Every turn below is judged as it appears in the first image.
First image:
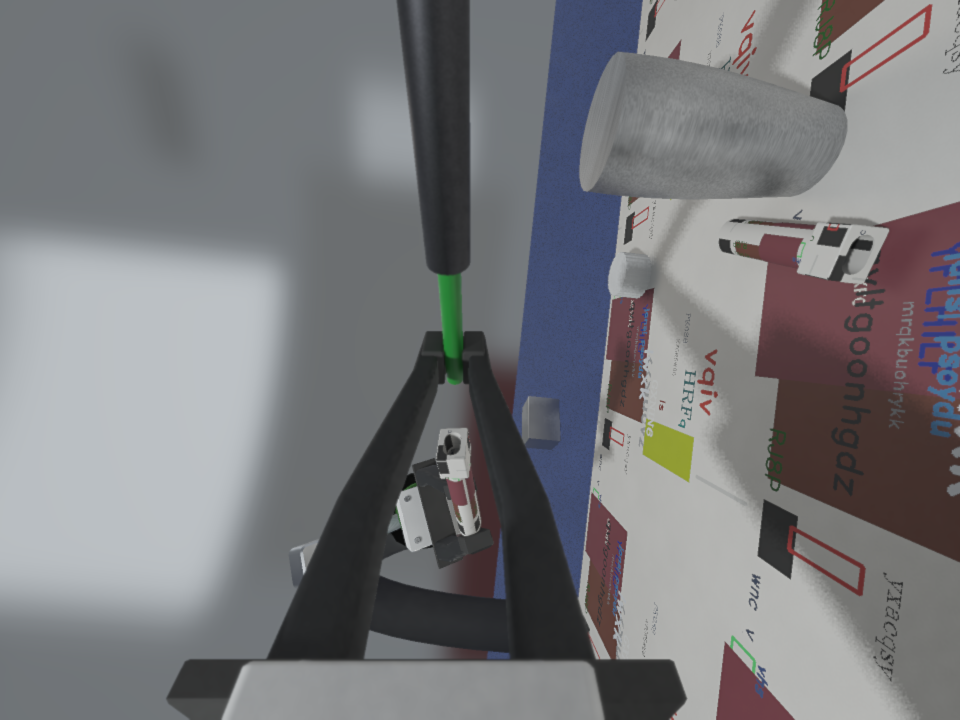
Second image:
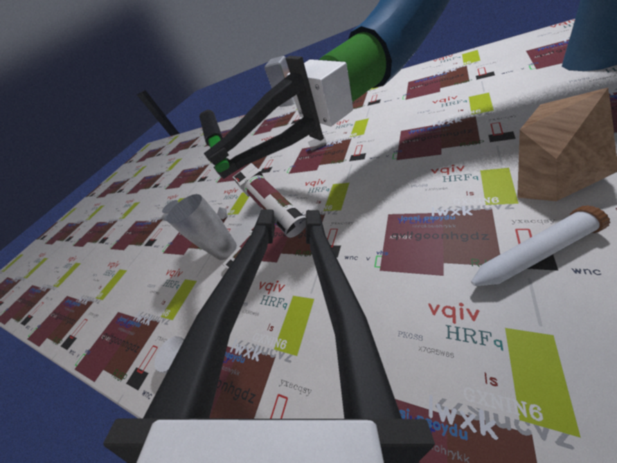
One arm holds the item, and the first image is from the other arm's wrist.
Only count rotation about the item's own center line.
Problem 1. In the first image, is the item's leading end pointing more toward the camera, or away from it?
toward
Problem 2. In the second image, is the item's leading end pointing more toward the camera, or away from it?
away
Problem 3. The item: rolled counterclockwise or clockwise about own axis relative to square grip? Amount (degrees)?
clockwise, 20°
